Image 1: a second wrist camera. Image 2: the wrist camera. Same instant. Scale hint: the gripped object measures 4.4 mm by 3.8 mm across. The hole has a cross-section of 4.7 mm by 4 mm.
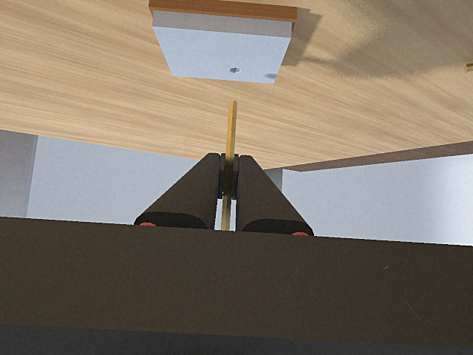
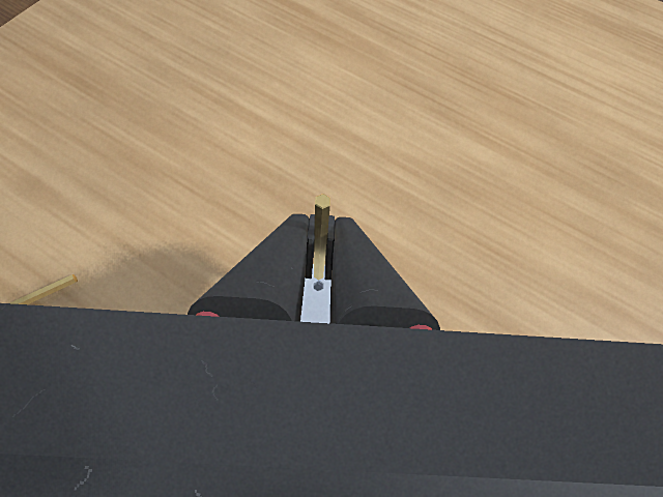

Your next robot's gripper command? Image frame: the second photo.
It's lined up and straight, so guide it straight in.
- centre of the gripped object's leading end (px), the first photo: [233, 101]
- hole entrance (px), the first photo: [235, 70]
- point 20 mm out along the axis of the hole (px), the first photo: [232, 112]
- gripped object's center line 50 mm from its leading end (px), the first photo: [226, 212]
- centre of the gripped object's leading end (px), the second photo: [318, 275]
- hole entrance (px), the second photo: [318, 285]
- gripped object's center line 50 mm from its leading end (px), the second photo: [321, 219]
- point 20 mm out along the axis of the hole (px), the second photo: [319, 271]
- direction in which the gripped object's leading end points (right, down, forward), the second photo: [-0.05, 0.37, 0.93]
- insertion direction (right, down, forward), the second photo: [-0.05, 0.38, 0.93]
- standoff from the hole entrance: 15.0 mm
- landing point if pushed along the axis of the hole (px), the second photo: [318, 285]
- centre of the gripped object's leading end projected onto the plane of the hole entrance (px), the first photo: [235, 70]

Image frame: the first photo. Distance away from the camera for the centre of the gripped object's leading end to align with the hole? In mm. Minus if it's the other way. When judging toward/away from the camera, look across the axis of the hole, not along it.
0.0
